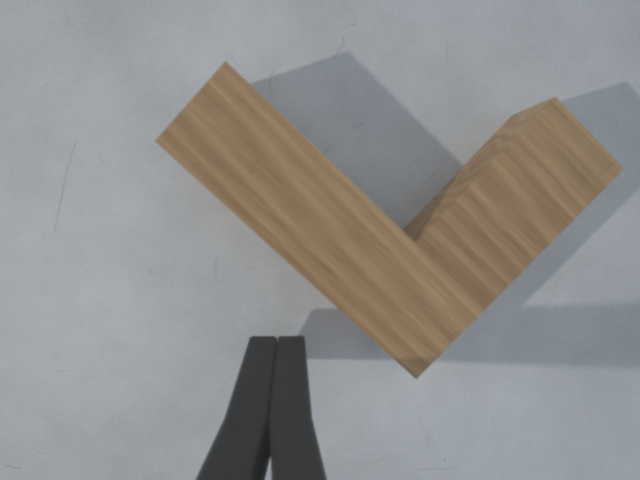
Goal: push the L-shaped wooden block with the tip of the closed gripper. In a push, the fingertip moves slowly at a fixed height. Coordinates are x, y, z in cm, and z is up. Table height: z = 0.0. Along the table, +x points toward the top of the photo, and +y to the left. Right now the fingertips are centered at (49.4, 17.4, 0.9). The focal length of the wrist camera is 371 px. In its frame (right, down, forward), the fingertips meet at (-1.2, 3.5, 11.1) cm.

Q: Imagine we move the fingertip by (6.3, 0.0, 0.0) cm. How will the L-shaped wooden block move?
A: It slides, and turns clockwise by about 30° (seen from above).

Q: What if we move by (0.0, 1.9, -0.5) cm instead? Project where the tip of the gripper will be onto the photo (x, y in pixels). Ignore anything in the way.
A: (219, 347)

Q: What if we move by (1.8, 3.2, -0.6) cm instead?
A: (173, 292)
